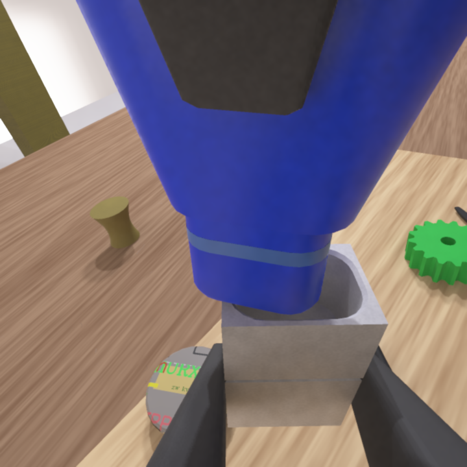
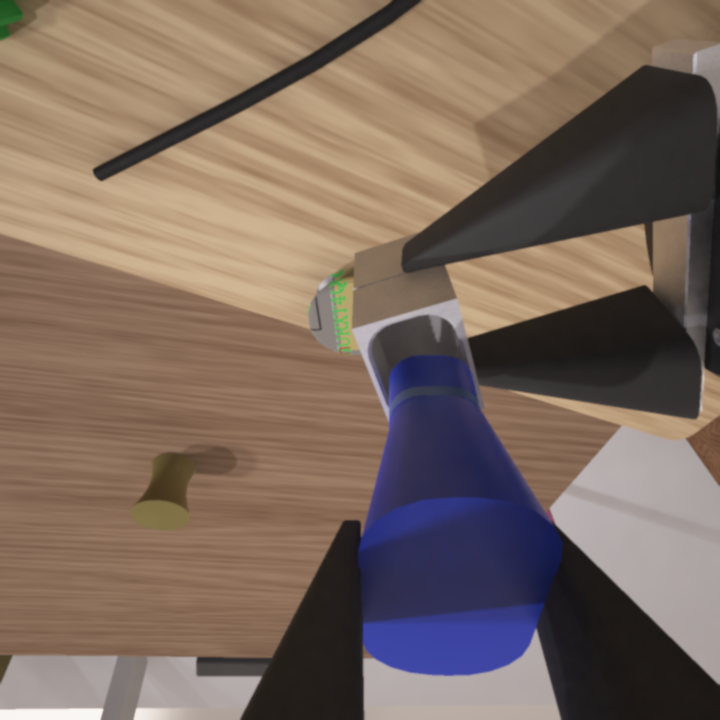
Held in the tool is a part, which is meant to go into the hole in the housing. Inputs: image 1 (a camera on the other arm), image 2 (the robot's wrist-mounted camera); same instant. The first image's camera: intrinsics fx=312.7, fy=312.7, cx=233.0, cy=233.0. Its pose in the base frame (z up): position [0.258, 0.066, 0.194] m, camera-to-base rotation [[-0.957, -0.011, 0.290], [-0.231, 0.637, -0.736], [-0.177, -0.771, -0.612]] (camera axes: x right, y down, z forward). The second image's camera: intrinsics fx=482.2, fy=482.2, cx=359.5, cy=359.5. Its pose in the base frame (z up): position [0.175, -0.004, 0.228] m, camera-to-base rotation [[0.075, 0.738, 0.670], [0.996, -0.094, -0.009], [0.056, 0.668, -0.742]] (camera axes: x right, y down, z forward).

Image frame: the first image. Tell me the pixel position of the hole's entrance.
(294, 279)
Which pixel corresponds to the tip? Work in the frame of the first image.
(258, 276)
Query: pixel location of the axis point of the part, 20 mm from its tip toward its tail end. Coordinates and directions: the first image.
(260, 208)
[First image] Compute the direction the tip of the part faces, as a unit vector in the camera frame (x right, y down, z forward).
[0.02, 0.82, 0.57]
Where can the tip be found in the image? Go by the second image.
(428, 398)
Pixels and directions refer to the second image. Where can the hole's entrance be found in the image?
(421, 370)
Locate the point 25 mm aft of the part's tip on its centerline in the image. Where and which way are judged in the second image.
(435, 465)
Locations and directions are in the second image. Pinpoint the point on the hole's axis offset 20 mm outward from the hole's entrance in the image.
(430, 418)
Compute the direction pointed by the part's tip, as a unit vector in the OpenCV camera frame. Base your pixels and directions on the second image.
[0.05, -0.57, 0.82]
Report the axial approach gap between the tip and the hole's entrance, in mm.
0.8
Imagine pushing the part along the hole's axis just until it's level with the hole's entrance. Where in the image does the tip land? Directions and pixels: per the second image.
(428, 396)
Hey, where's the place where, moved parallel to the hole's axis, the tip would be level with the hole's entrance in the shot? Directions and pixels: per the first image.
(258, 278)
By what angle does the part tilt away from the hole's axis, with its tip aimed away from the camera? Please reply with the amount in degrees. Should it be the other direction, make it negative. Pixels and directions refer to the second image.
-1
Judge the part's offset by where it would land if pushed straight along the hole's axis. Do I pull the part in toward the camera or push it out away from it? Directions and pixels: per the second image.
Pull it in toward the camera, 9.2 mm.
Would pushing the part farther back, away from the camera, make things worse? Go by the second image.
Yes
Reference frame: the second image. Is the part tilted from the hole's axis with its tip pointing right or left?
right
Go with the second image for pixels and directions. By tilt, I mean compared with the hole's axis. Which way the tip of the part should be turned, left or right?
It should be turned to the left.
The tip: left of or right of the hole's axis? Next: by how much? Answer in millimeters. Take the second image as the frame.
0.4 mm right
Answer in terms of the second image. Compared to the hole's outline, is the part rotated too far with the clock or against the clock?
with
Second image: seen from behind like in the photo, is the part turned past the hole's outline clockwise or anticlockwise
clockwise
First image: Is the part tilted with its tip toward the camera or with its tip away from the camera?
It's tilted 3° with its tip toward the camera.
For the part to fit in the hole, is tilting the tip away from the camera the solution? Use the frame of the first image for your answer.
Yes
